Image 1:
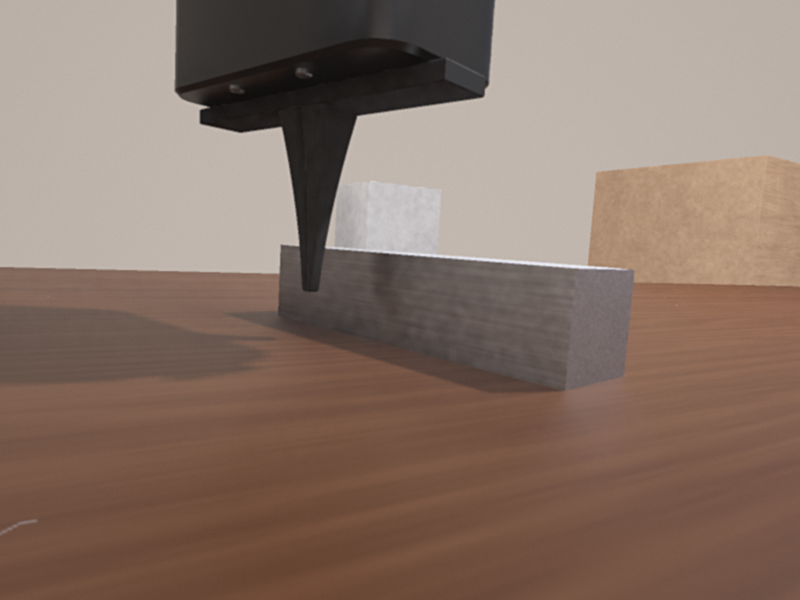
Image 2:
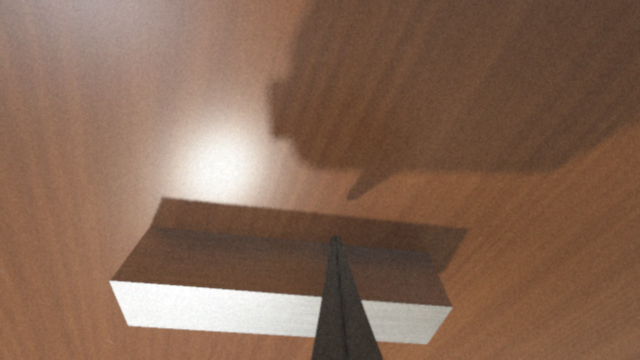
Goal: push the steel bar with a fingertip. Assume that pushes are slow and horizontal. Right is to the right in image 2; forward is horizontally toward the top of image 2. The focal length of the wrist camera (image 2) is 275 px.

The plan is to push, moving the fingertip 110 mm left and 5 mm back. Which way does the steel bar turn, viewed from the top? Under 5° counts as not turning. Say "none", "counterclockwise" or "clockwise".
none

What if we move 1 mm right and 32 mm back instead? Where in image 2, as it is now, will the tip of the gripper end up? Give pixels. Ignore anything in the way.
[335, 285]

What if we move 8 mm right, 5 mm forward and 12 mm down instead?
[351, 212]
